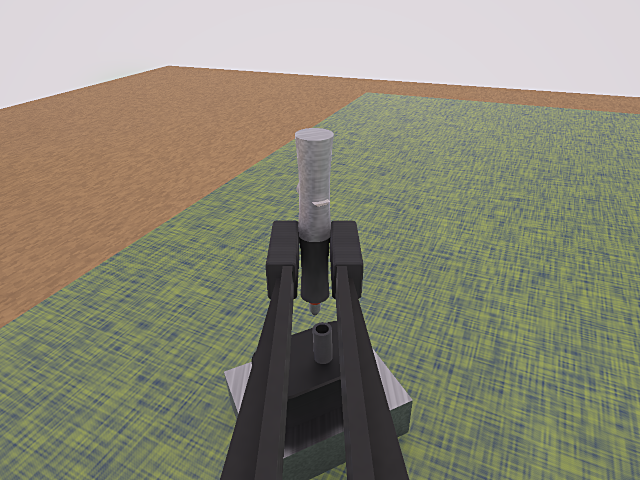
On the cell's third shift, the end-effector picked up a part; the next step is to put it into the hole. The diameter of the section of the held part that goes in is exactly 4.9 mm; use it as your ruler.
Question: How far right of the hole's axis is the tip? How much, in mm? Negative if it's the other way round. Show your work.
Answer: Tip at (315, 313), hole at (322, 328)
Gap along the axis ≈ 6.5 mm
Pushed straight in, it lands at (315, 325)
Its miss has a component of 6.4 px left
Scale that way ≈ 2.33 px/mm
Offset = 6.4 / 2.33 = 2.7 mm
Final answer: -2.7
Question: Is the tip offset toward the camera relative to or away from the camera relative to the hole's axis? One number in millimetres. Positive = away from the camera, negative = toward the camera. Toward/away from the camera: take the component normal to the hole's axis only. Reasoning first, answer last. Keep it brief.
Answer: Tip at (315, 313), hole at (322, 328)
Gap along the axis ≈ 6.5 mm
Pushed straight in, it lands at (315, 325)
Its miss has a component of 4.0 px away from the camera
Scale that way ≈ 1.64 px/mm
Offset = 4.0 / 1.64 = 2.4 mm
Final answer: 2.4
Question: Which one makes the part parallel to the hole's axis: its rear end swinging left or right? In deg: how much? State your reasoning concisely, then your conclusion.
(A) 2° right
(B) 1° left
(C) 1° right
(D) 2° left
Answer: Tip at (315, 313)
50 mm back along its center line: (314, 209)
If it were straight, that would be at (309, 209)
The difference has a component of 4.9 px right
At about 2.78 px/mm, that's 4.9 / 2.78 = 1.8 mm
Its rear end leans asin(1.8 / 50) = 2° that way, so its tip points left
Final answer: D
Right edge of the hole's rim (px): (328, 328)
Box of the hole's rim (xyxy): [315, 324, 328, 333]
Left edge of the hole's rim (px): (315, 329)
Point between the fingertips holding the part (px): (314, 237)
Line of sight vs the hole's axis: 46°
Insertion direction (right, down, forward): [0.03, 0.84, 0.54]
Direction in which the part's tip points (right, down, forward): [0.00, 0.84, 0.54]
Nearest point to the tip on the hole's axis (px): (321, 317)
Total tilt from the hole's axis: 2°
